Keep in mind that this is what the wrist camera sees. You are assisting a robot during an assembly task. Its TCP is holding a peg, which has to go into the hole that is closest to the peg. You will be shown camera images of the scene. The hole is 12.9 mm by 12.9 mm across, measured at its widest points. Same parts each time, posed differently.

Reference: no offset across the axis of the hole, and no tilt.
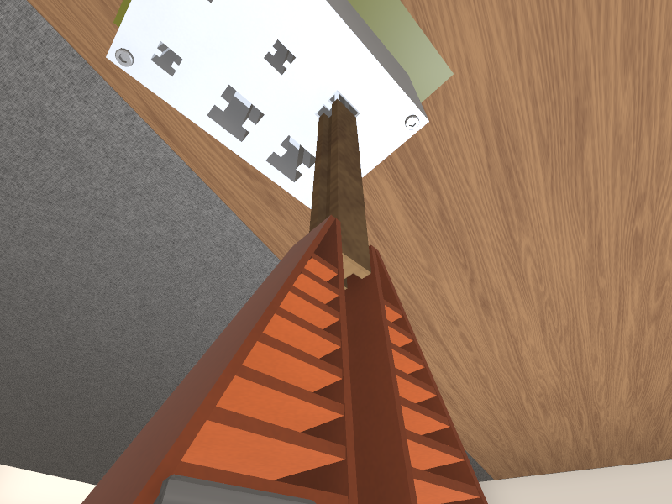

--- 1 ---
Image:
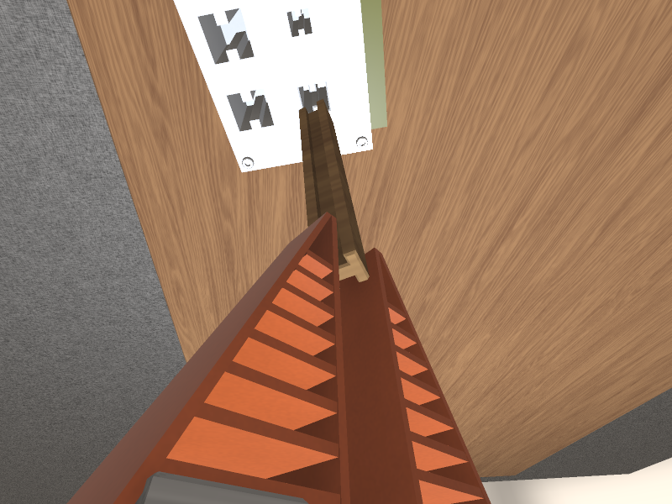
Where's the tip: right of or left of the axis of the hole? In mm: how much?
0 mm
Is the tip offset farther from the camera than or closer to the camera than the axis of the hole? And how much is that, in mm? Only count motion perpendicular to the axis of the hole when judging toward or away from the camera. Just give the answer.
Closer, 2 mm
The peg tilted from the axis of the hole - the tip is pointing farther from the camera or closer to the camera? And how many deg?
Closer, 1°
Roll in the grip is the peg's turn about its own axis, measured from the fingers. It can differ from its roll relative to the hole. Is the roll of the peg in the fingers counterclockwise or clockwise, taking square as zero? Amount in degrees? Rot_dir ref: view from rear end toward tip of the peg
Clockwise, 24°
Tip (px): [316, 115]
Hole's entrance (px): [314, 99]
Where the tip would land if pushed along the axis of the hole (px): [314, 94]
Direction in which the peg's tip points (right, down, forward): [-0.11, -0.70, 0.70]

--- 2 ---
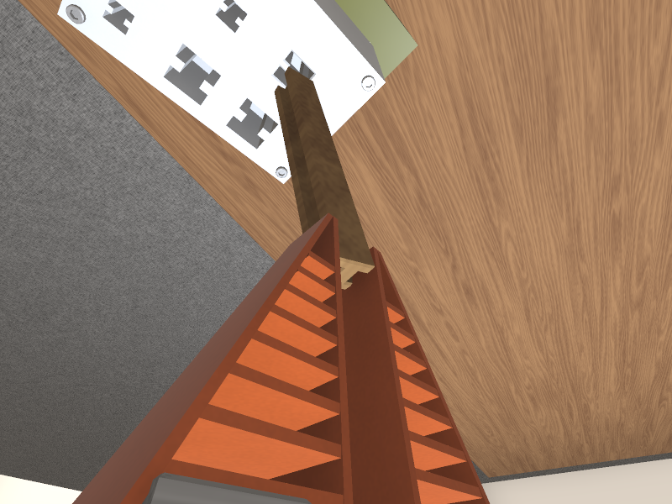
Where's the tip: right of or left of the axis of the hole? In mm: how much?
Right, 1 mm
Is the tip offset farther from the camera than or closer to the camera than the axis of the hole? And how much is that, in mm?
Closer, 2 mm
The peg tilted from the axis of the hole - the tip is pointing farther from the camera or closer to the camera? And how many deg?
Closer, 6°
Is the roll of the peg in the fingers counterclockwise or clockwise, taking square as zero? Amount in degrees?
Counterclockwise, 9°
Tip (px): [293, 85]
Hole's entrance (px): [293, 74]
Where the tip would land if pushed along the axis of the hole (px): [296, 70]
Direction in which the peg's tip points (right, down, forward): [-0.21, -0.79, 0.57]

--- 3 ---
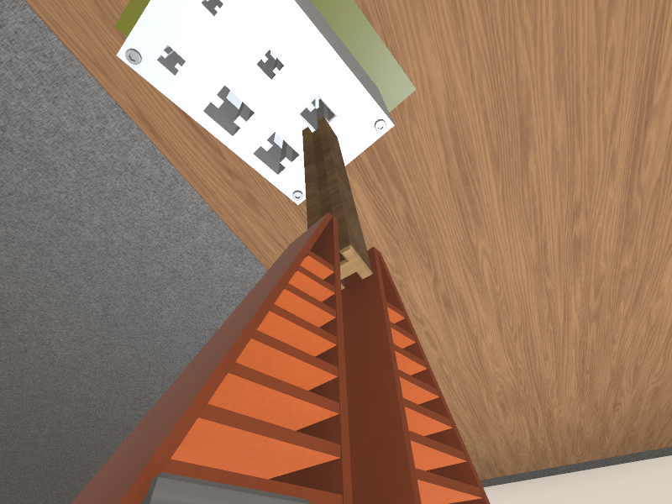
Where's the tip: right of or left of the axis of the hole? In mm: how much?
Right, 1 mm
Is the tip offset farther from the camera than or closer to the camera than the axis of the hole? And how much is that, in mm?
Closer, 3 mm
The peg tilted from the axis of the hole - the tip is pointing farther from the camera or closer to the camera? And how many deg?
Farther, 3°
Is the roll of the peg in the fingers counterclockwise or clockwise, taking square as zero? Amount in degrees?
Clockwise, 14°
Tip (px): [320, 133]
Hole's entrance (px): [317, 115]
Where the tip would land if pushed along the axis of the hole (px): [319, 109]
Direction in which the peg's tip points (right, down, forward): [-0.10, -0.63, 0.77]

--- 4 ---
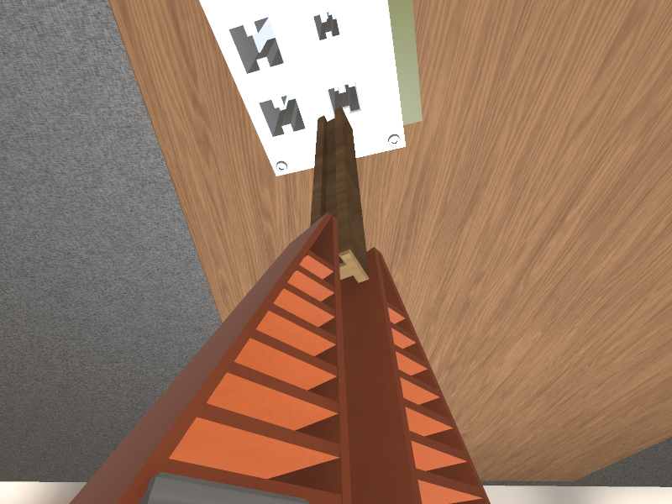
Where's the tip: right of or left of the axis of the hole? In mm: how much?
Left, 4 mm
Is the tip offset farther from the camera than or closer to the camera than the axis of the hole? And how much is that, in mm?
Farther, 1 mm
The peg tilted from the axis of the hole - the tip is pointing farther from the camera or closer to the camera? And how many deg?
Farther, 2°
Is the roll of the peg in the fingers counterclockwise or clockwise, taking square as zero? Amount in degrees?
Clockwise, 19°
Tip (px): [335, 123]
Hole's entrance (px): [344, 100]
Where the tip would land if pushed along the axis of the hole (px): [335, 102]
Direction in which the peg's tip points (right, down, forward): [-0.01, -0.68, 0.74]

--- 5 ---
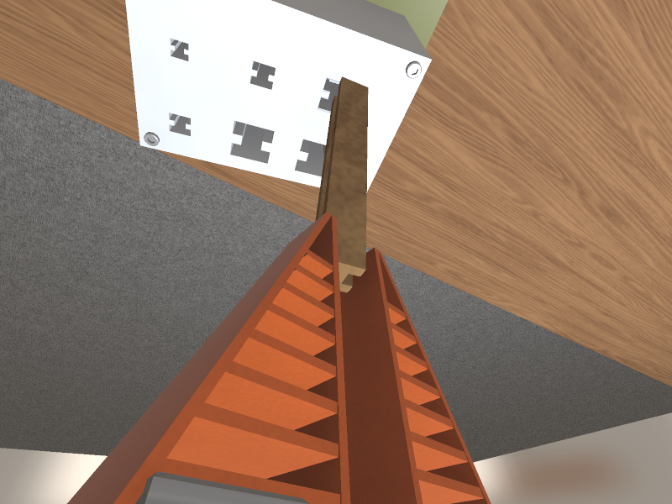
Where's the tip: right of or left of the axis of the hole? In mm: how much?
Right, 6 mm
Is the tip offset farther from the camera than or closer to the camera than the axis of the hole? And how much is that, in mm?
Closer, 4 mm
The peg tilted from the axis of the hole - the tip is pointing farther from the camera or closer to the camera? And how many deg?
Closer, 2°
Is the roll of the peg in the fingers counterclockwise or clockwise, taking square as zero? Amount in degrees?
Counterclockwise, 23°
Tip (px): [349, 94]
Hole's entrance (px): [336, 98]
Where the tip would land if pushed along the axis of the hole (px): [348, 87]
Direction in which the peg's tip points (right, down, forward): [0.06, -0.78, 0.62]

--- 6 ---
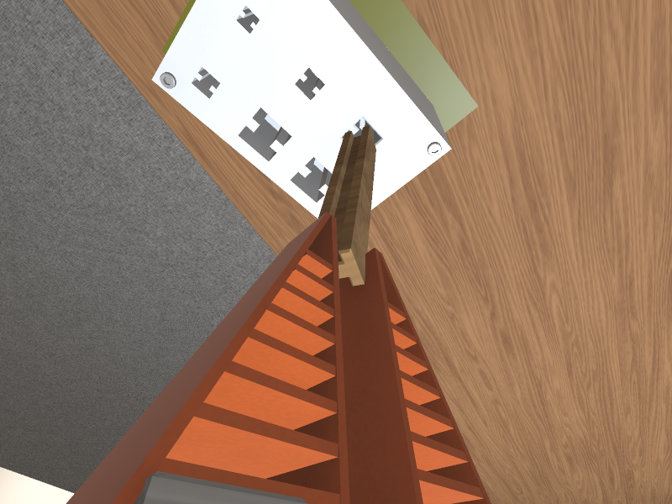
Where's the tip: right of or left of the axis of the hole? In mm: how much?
0 mm
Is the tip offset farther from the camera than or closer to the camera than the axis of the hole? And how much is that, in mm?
0 mm
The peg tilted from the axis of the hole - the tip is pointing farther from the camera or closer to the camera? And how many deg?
Farther, 2°
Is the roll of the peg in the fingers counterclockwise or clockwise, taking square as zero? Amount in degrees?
Clockwise, 26°
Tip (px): [360, 140]
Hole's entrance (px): [361, 138]
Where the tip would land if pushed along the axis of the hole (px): [361, 138]
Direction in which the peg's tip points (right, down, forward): [0.13, -0.61, 0.79]
